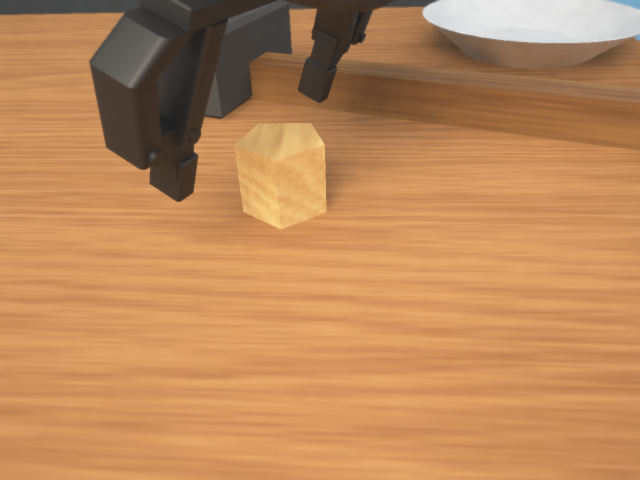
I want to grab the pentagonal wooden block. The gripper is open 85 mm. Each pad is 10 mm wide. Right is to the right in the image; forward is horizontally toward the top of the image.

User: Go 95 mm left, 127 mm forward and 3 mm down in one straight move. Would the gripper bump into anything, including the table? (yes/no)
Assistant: yes
